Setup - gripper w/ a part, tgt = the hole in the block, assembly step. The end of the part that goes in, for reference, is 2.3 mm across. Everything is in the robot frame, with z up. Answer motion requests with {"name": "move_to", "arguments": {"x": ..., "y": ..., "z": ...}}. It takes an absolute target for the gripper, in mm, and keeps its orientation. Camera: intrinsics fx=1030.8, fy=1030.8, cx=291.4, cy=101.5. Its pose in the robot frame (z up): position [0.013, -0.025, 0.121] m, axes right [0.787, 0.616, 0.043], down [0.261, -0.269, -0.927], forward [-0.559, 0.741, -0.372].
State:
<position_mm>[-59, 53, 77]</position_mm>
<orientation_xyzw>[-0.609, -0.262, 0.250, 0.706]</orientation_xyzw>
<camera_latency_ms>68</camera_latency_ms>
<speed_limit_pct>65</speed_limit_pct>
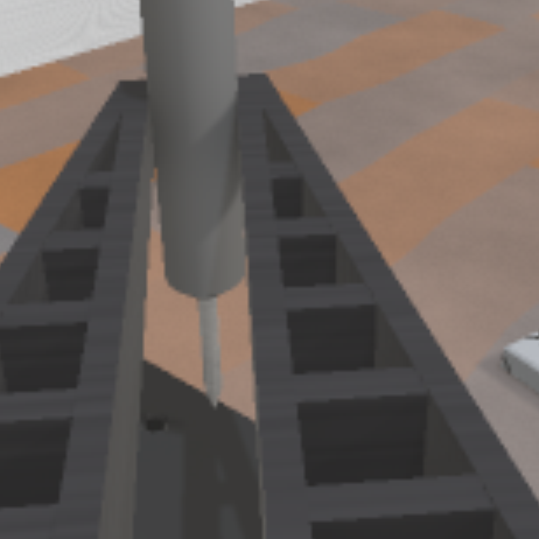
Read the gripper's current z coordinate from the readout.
77
